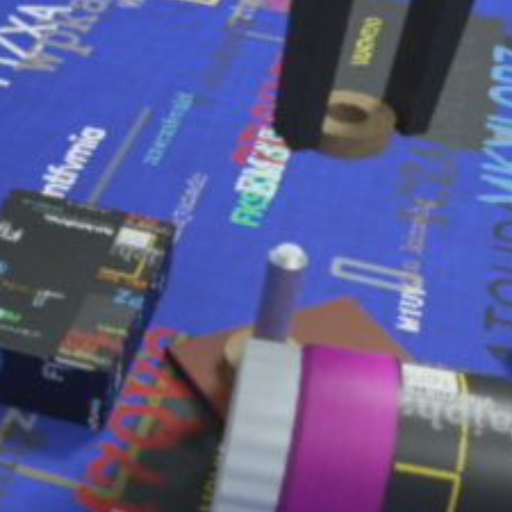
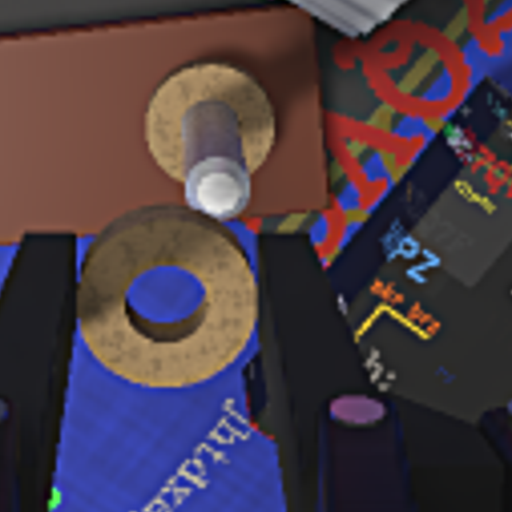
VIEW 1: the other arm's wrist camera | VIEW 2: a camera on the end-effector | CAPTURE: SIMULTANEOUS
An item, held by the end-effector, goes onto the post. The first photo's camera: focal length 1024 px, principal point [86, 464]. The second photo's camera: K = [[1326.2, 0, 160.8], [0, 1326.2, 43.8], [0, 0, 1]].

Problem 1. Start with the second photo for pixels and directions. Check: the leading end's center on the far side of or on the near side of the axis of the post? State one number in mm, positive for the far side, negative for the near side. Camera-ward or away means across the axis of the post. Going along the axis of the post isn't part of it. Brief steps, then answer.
The second photo: leading end at [165, 285], post at [218, 193]
The first photo: leading end at [341, 136], post at [289, 251]
Let g be the gap along the axis, d the offset away from the second photo's camera, and s the offset to the right in the second photo
s ≈ -8.0 mm
In the second photo it looks 10.6 mm out along the axis: 0.33 g + 0.94 d + 0.06 s = 10.6
In the first photo it looks 28.0 mm out along the axis: 0.83 g + 0.43 d - 0.34 s = 28.0
Solving: g = 29.8 mm, d = 1.3 mm
Answer: +1.3
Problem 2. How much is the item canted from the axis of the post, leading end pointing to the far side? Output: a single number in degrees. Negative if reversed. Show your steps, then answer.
If it were straight, the item would be seen about 23° from end-on
It's seen about 24° from end-on
Its rear end leans 24 - 23 = 1° to the far side, so its leading end points to the near side
Answer: -1
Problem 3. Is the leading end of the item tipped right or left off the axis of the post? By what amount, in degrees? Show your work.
Leading end at [165, 285]
10 mm back along its center line: [168, 320]
If it were straight, that would be at [165, 319]
The difference has a component of 2.3 px right
At about 8.49 px/mm, that's 2.3 / 8.49 = 0.3 mm
Its rear end leans asin(0.3 / 10) = 2° that way, so its leading end points left
Answer: left, 2°
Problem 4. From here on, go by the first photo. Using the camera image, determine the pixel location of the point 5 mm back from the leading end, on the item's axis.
[346, 116]
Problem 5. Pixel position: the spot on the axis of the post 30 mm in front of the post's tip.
[316, 142]
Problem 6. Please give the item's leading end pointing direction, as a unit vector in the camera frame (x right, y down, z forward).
[-0.03, 0.69, 0.72]
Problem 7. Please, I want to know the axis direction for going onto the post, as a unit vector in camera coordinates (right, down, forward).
[-0.06, 0.68, 0.73]
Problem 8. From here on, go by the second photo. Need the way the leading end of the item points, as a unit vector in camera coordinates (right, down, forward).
[-0.03, -0.24, 0.97]
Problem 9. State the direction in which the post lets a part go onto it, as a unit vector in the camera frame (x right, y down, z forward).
[0.00, -0.22, 0.97]
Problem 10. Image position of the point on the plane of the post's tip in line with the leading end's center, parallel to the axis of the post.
[164, 204]
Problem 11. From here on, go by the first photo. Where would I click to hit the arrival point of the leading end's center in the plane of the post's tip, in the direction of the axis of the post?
[314, 243]
